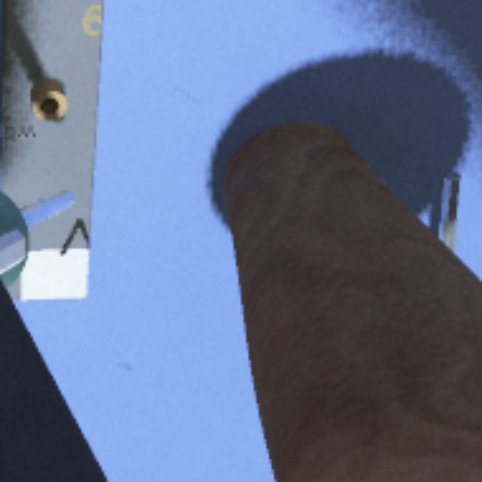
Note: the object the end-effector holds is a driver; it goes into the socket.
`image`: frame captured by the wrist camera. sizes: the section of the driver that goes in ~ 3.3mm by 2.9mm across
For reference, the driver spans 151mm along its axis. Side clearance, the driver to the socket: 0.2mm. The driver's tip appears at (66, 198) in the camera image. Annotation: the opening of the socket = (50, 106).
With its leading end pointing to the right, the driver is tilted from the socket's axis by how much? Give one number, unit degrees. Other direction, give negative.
9
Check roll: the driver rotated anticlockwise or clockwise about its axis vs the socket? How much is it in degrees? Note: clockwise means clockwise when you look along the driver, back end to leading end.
Hard to tell from this view: somewhere between 18° clockwise and 23° anticlockwise. I'd look again from closer, or from another side.
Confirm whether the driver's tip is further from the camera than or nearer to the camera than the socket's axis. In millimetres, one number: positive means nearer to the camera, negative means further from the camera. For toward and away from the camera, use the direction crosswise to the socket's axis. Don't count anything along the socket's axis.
-6.7
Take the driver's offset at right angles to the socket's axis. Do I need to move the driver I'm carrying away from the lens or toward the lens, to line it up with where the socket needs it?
I need to move it toward the lens.
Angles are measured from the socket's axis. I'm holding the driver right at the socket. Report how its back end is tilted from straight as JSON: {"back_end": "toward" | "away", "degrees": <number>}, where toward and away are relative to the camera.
{"back_end": "toward", "degrees": 33}
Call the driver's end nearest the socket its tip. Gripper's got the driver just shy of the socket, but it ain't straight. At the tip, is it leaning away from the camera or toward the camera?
Away
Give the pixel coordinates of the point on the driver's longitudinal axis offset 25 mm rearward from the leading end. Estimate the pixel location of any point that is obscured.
(43, 209)
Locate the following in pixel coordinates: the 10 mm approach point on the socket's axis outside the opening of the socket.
(56, 133)
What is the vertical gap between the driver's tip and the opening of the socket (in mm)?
21.9
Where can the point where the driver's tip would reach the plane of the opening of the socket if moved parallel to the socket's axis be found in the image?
(51, 136)
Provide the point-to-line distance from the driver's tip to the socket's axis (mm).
6.8
